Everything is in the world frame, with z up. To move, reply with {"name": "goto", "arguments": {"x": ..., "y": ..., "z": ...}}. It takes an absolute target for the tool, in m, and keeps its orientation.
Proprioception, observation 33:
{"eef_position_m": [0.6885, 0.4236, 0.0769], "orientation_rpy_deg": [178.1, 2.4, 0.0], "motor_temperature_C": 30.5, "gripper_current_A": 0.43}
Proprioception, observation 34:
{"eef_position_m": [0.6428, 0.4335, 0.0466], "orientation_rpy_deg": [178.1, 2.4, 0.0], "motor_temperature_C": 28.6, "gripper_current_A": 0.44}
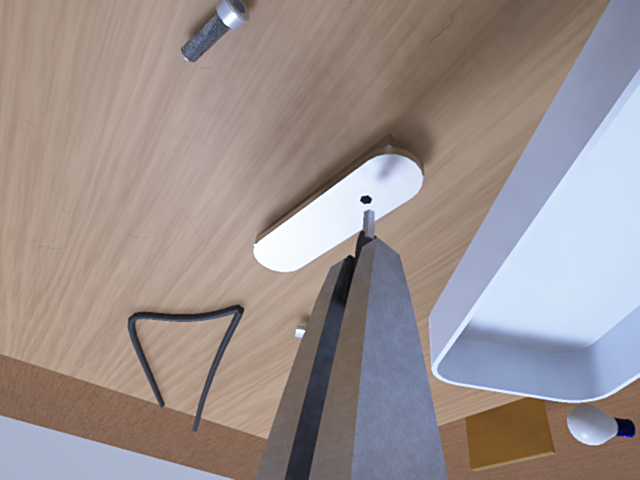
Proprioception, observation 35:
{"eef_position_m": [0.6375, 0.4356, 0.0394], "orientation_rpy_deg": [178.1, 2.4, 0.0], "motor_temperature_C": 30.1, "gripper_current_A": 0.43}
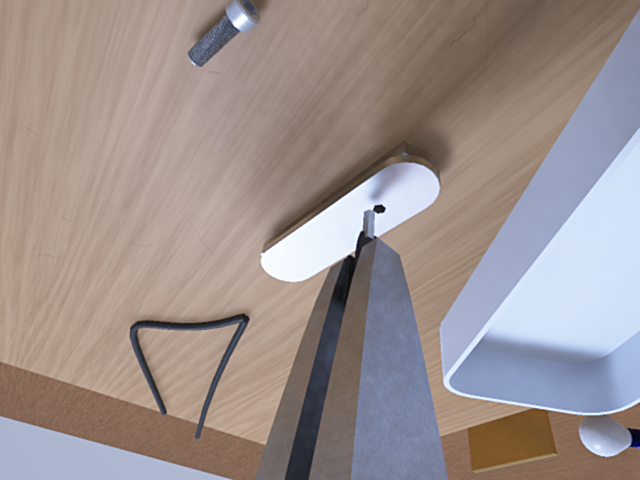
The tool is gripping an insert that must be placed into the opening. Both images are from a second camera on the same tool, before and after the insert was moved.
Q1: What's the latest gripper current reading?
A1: 0.43 A
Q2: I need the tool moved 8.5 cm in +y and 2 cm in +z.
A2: {"name": "goto", "arguments": {"x": 0.6375, "y": 0.5206, "z": 0.0594}}
